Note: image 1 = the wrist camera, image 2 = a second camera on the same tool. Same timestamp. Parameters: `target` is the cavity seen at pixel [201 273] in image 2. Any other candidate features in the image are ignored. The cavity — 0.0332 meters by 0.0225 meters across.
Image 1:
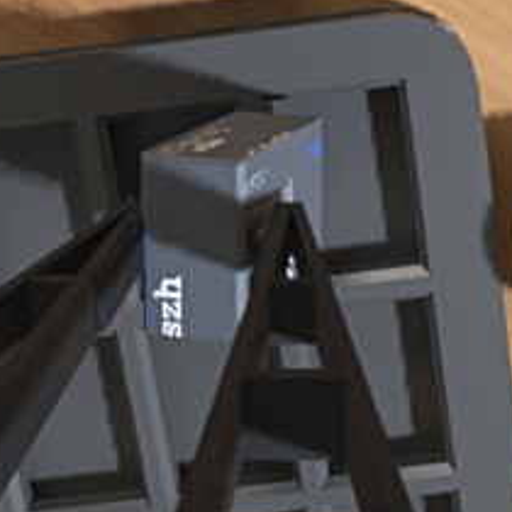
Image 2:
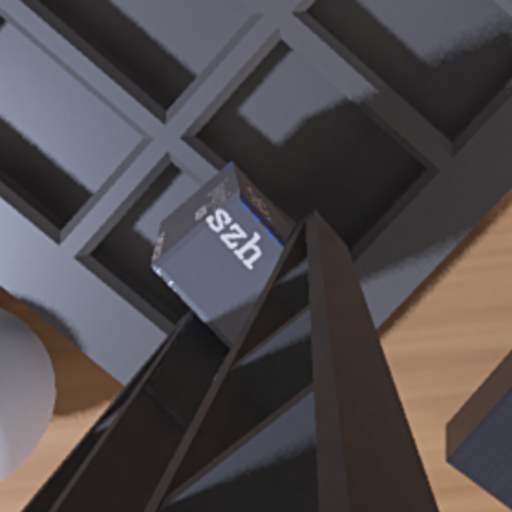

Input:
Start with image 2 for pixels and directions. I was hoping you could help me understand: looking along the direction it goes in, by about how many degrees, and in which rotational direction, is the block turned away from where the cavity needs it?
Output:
8° clockwise
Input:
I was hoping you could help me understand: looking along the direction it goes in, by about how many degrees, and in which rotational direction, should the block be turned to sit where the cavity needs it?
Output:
8° counterclockwise
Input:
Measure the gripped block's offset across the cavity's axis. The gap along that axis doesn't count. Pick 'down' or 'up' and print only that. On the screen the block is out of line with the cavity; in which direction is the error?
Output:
up
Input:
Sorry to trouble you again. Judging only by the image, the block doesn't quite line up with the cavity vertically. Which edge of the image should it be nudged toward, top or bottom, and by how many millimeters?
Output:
Bottom, 6.0 mm
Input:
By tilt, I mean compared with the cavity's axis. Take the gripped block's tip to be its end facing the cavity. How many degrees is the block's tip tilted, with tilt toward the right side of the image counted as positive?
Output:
-13°
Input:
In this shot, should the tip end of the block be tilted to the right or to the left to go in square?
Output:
It should be tilted to the right.
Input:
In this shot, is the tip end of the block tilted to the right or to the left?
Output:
It's tilted to the left.
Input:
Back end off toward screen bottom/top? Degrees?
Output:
Toward screen top, 6°
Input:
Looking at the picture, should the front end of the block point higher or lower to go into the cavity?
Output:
higher
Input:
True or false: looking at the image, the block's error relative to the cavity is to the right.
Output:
True
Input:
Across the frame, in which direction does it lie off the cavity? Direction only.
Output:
right
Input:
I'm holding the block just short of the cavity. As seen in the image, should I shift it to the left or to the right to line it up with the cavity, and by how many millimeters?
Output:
To the left, 9.1 mm
